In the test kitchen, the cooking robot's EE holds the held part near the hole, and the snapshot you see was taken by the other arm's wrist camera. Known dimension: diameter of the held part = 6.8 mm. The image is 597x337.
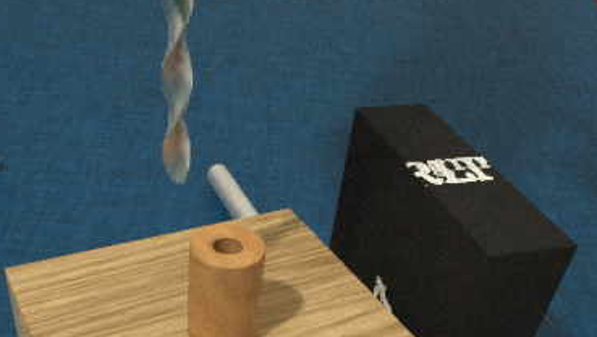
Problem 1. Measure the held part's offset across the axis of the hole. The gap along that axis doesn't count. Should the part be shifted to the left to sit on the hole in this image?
No
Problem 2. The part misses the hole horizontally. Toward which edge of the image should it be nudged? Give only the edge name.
right
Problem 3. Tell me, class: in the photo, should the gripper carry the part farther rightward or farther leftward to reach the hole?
It should carry it farther rightward.
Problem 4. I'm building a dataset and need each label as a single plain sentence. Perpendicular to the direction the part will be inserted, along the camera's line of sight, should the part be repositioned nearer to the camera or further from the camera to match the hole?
It should be repositioned nearer to the camera.
